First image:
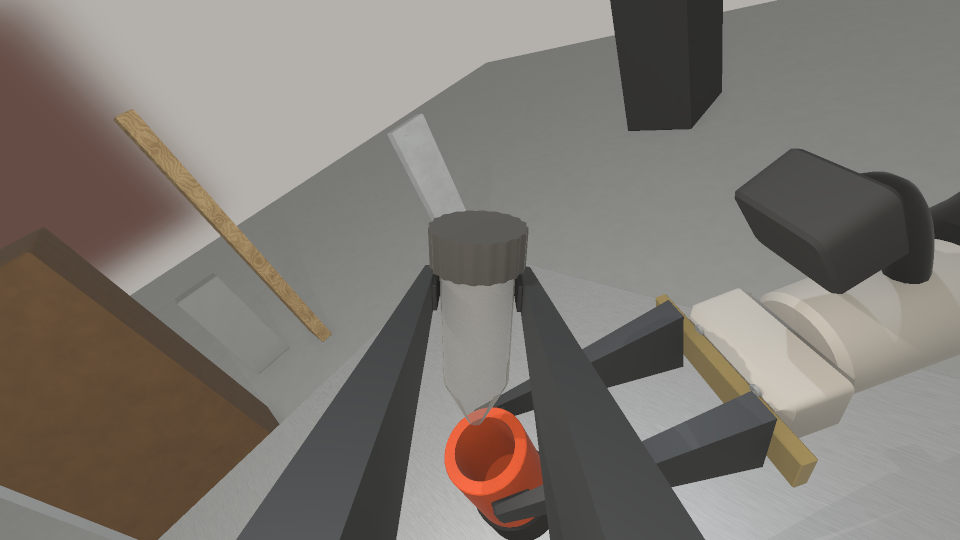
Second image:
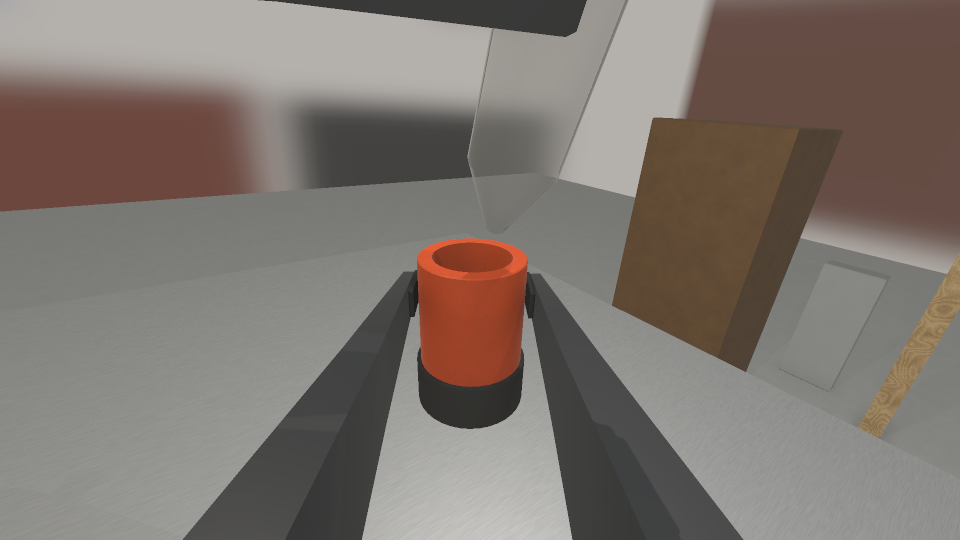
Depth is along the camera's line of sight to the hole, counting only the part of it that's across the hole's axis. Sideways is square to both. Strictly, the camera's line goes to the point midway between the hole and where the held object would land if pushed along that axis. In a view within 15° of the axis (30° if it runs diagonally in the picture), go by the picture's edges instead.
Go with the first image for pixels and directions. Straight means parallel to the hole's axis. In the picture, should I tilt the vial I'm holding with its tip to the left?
No
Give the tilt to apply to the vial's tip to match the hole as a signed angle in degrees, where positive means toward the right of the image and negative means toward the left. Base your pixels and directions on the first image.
+25°
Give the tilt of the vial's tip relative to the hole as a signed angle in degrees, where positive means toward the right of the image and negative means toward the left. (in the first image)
-25°
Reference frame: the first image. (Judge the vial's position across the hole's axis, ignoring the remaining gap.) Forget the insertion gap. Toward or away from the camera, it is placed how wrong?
Too far away from the camera
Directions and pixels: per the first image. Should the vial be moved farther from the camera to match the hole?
No
